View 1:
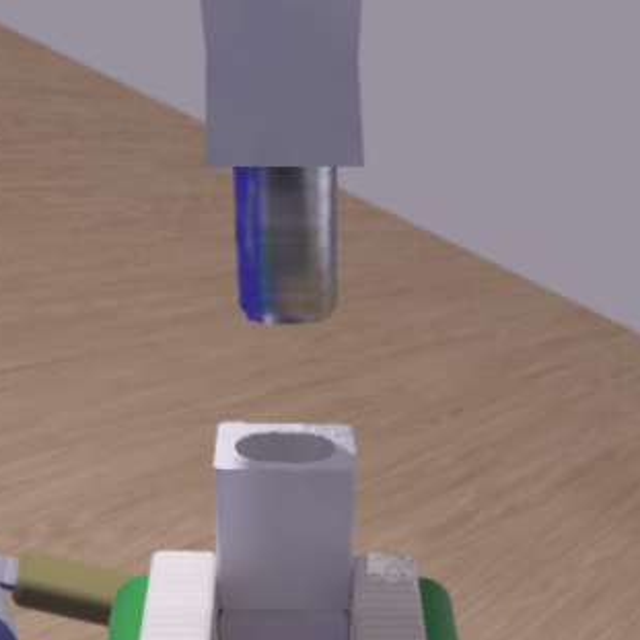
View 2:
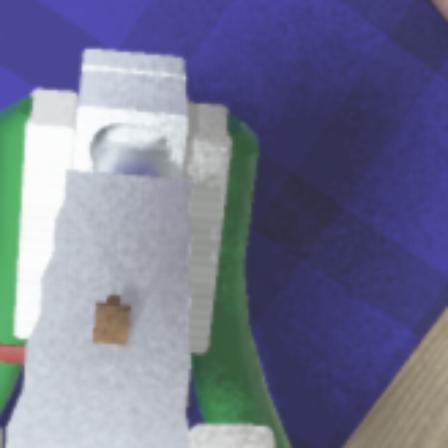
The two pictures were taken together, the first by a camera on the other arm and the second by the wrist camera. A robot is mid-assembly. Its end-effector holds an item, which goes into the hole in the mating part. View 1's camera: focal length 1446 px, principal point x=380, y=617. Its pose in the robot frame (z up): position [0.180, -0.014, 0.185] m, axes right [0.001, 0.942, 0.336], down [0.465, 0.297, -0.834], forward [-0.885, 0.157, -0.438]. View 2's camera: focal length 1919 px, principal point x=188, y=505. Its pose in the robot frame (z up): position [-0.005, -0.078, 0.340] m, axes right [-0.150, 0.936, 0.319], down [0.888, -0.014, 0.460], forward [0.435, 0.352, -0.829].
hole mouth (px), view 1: x=285, y=446
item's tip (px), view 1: x=288, y=315
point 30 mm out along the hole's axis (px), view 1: x=288, y=104
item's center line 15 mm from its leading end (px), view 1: x=284, y=138
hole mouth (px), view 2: x=129, y=153
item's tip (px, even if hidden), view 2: x=131, y=172
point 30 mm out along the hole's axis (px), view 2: x=126, y=252
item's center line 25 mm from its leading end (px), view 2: x=122, y=245
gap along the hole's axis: 11.8 mm
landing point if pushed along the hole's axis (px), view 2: x=132, y=137
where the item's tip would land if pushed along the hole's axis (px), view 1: x=287, y=437
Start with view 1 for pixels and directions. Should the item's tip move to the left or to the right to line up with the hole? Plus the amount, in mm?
0.1 mm left
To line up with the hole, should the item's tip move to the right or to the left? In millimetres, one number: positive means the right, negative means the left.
-0.1
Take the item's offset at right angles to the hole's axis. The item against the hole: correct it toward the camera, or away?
toward the camera
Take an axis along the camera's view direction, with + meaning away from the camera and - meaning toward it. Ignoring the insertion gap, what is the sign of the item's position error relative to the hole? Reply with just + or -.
+
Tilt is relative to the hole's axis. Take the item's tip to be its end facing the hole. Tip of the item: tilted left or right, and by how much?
Right by 2°
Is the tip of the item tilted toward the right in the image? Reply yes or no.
yes
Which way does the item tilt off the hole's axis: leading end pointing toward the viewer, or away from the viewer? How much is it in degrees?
4° toward
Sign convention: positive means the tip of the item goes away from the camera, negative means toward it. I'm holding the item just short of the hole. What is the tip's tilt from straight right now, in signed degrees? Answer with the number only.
-4
